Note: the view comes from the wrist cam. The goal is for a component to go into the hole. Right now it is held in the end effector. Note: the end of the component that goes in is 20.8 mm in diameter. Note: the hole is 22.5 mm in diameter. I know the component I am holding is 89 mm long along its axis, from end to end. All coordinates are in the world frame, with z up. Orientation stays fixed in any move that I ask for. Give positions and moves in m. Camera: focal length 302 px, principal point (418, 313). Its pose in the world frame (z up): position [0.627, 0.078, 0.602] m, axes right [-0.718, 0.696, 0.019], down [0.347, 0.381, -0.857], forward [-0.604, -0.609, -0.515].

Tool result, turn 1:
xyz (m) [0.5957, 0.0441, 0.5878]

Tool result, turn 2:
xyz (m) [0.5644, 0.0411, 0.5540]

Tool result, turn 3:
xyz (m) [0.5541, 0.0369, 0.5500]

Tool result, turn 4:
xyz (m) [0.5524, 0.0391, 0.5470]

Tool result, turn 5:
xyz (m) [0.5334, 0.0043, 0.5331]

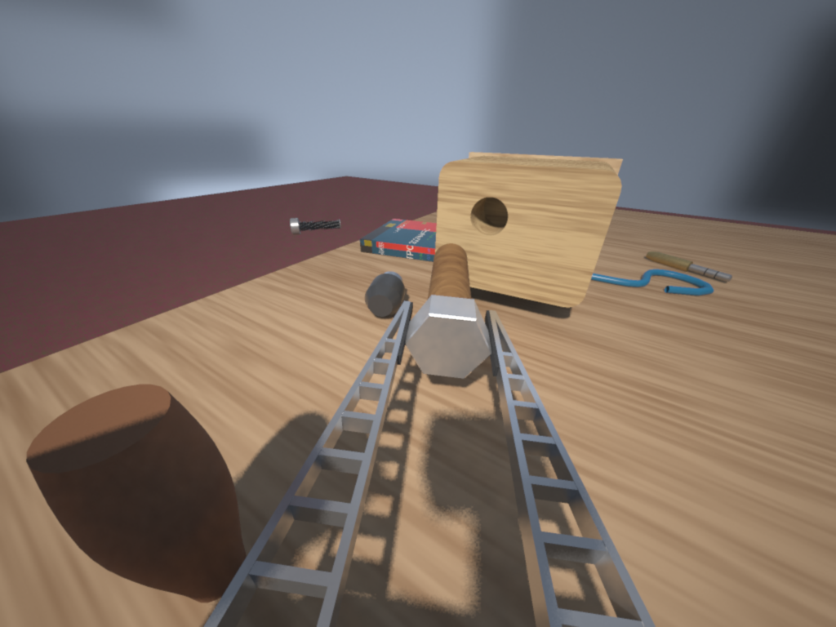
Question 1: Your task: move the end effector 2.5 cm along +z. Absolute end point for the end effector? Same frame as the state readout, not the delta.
[0.5334, 0.0043, 0.5581]
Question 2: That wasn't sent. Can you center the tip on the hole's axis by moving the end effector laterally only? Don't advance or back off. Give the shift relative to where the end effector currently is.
[-0.0059, 0.0164, 0.0256]
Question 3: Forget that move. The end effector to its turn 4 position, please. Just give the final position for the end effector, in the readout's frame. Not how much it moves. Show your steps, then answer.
Now at [0.5334, 0.0043, 0.5331]
Move by [0.0190, 0.0348, 0.0139]
x: 0.5334 + 0.0190 = 0.5524
y: 0.0043 + 0.0348 = 0.0391
z: 0.5331 + 0.0139 = 0.5470
Answer: [0.5524, 0.0391, 0.5470]
